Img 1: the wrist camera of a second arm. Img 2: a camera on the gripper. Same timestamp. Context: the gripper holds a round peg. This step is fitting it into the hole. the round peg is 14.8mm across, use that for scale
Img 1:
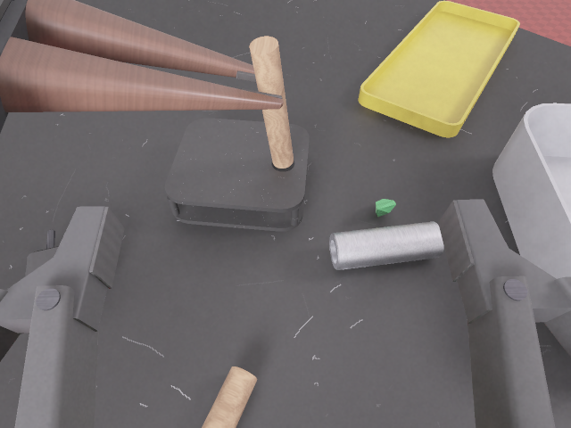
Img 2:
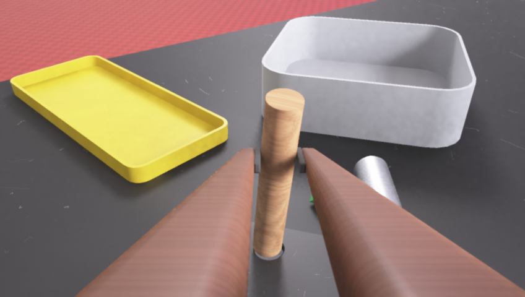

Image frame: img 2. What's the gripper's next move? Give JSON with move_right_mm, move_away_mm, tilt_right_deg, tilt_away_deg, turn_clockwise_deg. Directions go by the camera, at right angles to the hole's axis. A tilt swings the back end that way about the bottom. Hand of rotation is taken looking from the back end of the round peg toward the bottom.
{"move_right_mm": 0.9, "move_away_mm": 0.0, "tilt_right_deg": -4, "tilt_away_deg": 8, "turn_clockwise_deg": 0}
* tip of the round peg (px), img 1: (283, 160)
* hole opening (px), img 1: (283, 163)
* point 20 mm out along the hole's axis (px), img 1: (283, 141)
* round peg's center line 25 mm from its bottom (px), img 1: (278, 134)
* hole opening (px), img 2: (268, 248)
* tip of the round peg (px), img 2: (267, 245)
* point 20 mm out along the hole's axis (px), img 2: (269, 218)
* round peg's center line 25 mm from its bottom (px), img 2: (271, 212)
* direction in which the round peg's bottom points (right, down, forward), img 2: [-0.07, 0.76, 0.65]
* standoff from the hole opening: 2.2 mm
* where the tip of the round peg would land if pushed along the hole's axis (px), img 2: (267, 248)
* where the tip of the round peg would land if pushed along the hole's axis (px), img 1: (283, 162)
